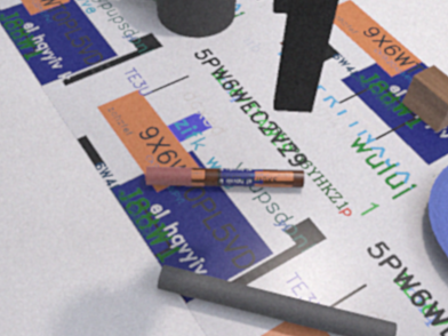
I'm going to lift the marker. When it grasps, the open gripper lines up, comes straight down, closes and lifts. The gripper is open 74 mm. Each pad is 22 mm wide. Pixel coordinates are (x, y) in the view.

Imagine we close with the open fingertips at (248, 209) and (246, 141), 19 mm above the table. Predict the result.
The fingers miss it, and close on air.
